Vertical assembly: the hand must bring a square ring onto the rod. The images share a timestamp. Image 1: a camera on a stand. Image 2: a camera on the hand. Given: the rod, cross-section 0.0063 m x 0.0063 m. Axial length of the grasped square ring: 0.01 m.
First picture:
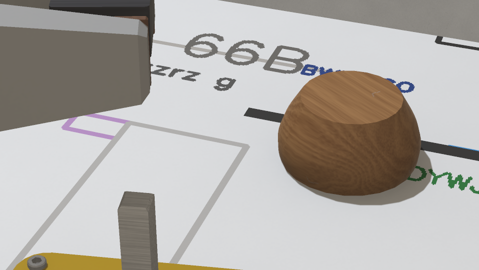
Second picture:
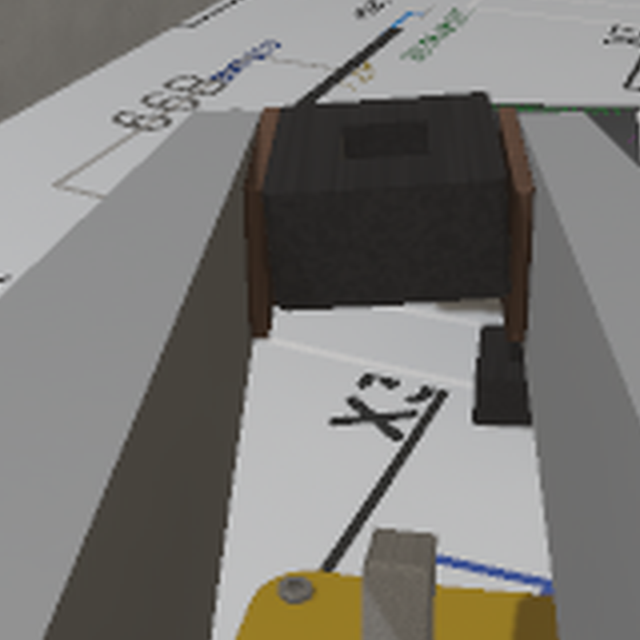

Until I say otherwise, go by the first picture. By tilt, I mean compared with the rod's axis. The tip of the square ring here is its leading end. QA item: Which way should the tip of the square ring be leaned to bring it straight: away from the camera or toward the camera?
The tip should be leaned 4.5° away from the camera.
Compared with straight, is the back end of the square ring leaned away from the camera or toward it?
Away from the camera
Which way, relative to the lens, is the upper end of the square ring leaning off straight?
Away from the lens
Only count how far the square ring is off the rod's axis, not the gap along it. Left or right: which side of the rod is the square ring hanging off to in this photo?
left
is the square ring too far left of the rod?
yes
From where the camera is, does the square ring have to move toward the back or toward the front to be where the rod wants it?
front
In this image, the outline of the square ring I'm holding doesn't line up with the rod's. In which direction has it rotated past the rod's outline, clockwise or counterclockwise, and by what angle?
Counterclockwise, 9.7°.
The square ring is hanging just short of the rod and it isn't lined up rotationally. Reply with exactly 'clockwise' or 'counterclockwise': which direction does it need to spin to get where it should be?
clockwise
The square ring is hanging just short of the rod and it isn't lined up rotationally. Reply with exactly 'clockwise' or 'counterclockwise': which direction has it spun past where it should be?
counterclockwise
